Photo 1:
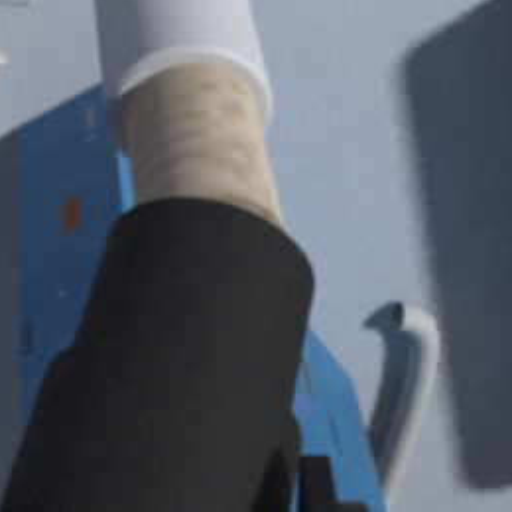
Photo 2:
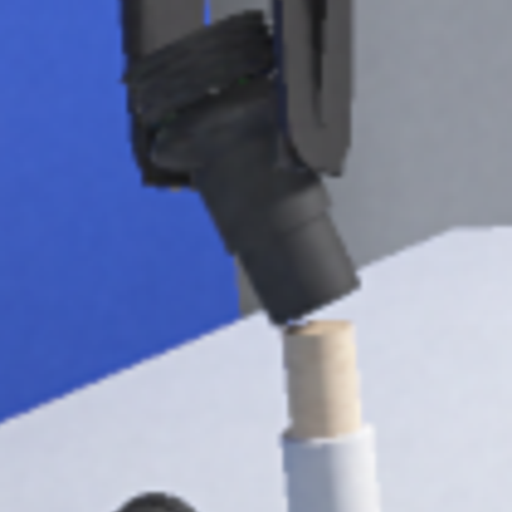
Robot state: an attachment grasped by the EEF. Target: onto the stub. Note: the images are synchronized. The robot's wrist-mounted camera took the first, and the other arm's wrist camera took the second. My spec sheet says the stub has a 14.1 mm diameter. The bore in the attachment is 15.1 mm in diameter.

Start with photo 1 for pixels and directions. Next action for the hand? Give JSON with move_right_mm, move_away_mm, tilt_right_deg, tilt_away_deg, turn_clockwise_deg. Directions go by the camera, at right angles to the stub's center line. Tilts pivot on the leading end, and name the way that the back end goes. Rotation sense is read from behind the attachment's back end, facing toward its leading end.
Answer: {"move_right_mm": 0.5, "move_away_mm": 2.0, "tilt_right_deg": 20, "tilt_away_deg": -6, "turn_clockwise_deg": 0}
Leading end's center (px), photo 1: (210, 263)
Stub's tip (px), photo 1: (213, 251)
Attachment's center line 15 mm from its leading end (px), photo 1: (173, 406)
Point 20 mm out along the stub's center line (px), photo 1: (244, 421)
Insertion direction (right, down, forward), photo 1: [-0.08, -0.55, 0.83]
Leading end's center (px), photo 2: (317, 306)
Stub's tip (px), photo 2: (316, 326)
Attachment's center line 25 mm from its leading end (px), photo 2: (260, 188)
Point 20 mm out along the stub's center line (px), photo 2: (307, 223)
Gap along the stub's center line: 3.6 mm
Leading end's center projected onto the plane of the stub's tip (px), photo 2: (319, 324)
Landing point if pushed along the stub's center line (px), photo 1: (205, 236)
